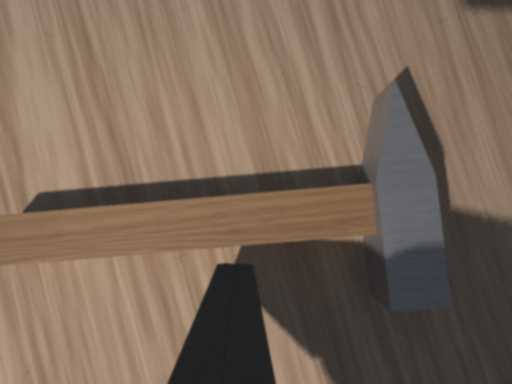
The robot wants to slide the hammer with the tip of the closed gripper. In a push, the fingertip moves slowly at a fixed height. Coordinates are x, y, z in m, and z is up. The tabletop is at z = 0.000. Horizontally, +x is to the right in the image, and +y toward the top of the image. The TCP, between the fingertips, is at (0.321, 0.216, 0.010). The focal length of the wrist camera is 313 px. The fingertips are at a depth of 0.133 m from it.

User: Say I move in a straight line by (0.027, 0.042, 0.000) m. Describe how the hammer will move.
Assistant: It slides, and turns clockwise by about 40° (seen from above).
